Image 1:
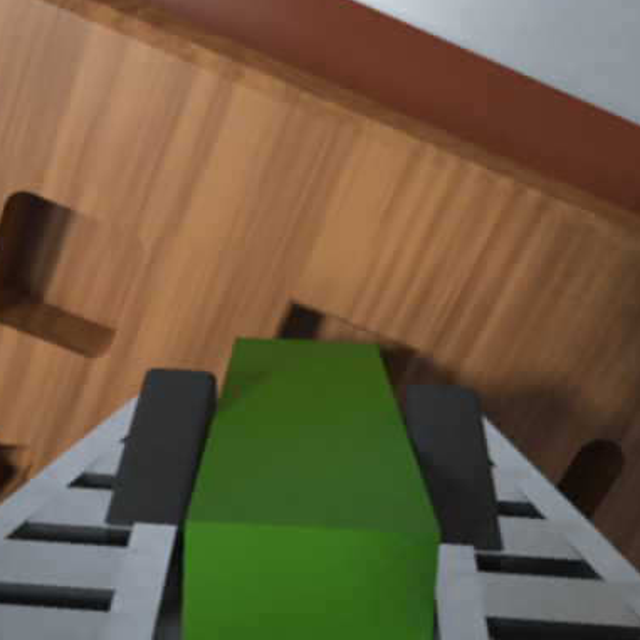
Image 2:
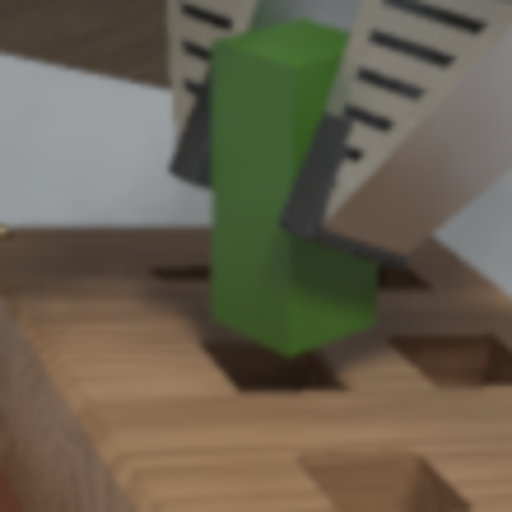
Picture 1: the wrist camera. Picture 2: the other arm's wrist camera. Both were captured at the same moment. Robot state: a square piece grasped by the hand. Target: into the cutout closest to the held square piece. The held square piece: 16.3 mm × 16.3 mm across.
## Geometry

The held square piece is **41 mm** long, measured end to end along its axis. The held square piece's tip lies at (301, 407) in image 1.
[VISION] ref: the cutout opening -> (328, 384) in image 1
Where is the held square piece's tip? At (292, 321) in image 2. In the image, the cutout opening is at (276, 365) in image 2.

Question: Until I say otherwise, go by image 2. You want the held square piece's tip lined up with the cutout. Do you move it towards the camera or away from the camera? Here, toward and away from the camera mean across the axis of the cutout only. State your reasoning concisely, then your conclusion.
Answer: Image 2: tip at (292, 321), cutout at (276, 365)
Image 1: tip at (301, 407), cutout at (328, 384)
Let g be the gap along the axis, d the offset away from image 2's camera, and s the offset to the right in image 2
s ≈ 1.4 mm
In image 2 it looks 6.6 mm out along the axis: 0.92 g + 0.38 d = 6.6
In image 1 it looks -3.1 mm across the axis (right is positive): 0.67 d - 0.74 s = -3.1
Solving: g = 8.4 mm, d = -3.1 mm
Answer: away

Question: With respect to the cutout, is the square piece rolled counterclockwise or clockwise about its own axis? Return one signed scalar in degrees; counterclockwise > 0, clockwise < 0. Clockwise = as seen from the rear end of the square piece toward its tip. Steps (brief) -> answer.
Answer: Across its tip, its midline runs from (248, 337) to (335, 306)
Matched to the cutout, that would run from (238, 329) to (346, 313)
So it's rolled about 20° counterclockwise
Answer: 20

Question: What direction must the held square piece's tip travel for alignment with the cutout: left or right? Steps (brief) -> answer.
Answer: Tip at (292, 321), cutout at (276, 365)
Gap along the axis ≈ 8.4 mm
Pushed straight in, it lands at (284, 375)
Its miss has a component of 9.8 px right
Scale that way ≈ 6.97 px/mm
Offset = 9.8 / 6.97 = 1.4 mm
Answer: left

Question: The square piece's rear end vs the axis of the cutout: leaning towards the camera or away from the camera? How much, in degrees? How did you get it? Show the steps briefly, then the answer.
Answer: If it were straight, the square piece would be seen about 69° from end-on
It's seen about 65° from end-on
Its rear end leans 69 - 65 = 4° towards the camera, so its tip points away from the camera
Answer: 4° towards

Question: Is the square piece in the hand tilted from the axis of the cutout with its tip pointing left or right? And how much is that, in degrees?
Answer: 7° right

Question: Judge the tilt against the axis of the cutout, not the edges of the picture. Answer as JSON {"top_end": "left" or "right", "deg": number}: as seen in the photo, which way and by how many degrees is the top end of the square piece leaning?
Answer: {"top_end": "left", "deg": 7}

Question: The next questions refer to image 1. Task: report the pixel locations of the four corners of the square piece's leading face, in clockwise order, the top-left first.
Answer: (235, 336), (375, 343), (366, 475), (230, 468)

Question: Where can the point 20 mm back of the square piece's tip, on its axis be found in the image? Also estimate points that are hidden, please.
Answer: (303, 489)

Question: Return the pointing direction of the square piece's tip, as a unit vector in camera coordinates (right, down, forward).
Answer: [0.00, -0.16, 0.99]

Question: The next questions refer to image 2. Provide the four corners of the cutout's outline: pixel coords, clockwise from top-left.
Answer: (202, 344), (307, 341), (352, 388), (242, 391)

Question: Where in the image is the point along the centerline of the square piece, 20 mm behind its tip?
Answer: (296, 188)

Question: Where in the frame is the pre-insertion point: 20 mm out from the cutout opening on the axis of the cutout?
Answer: (295, 236)

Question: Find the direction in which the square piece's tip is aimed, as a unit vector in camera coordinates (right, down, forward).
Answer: [0.03, 0.90, 0.44]

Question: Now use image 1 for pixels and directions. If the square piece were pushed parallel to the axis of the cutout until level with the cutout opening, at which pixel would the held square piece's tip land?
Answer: (304, 374)

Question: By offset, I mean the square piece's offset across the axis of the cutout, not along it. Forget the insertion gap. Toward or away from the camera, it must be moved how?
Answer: Away from the camera

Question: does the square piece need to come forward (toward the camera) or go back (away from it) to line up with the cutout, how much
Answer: back, 1.3 mm

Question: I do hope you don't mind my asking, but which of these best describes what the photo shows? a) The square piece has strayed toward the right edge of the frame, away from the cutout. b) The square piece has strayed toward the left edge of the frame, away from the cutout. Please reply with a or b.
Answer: b

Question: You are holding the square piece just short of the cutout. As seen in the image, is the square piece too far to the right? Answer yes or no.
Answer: No
